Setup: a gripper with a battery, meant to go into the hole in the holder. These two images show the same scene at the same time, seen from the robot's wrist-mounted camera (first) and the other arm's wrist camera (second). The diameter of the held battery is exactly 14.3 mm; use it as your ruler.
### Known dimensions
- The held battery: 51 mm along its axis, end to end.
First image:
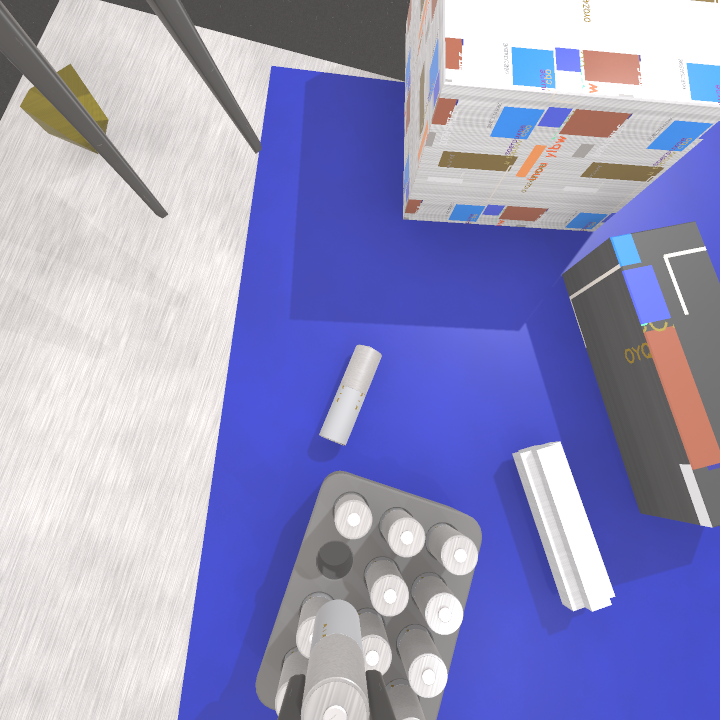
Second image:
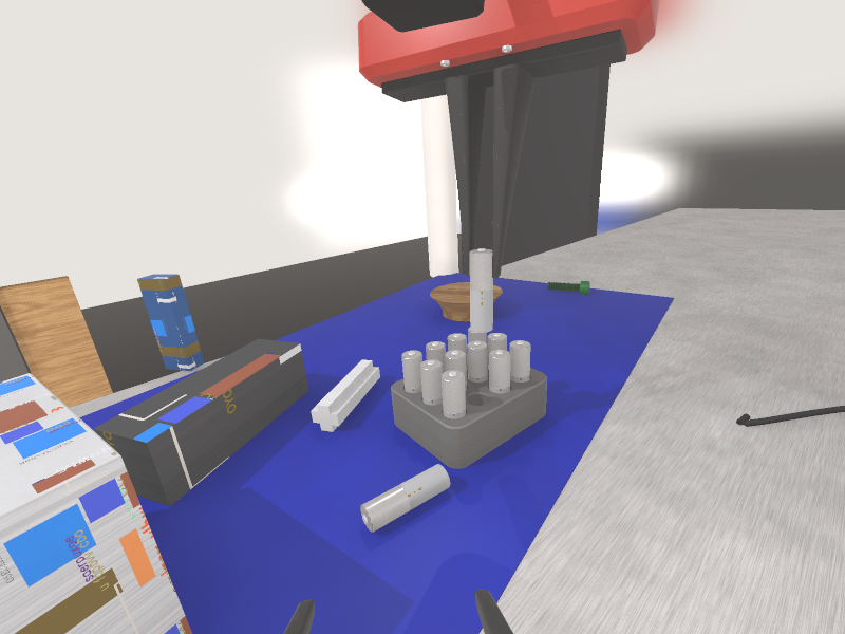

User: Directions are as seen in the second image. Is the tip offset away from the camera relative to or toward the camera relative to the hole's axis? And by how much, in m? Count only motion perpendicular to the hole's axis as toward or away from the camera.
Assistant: Away, 0.008 m
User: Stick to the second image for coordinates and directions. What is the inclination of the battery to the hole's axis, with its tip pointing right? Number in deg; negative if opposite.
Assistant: -1
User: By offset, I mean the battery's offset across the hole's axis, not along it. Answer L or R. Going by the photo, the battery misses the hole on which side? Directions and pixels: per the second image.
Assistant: R
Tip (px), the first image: (337, 623)
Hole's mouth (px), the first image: (335, 560)
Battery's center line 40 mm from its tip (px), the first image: (335, 690)
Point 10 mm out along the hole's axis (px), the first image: (335, 566)
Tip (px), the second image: (481, 328)
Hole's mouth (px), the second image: (478, 398)
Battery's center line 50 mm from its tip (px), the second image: (481, 251)
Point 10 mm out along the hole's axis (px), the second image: (477, 385)
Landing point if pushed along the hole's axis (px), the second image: (482, 392)
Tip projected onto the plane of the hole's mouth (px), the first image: (336, 581)
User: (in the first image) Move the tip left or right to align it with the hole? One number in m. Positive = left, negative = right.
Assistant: 0.001
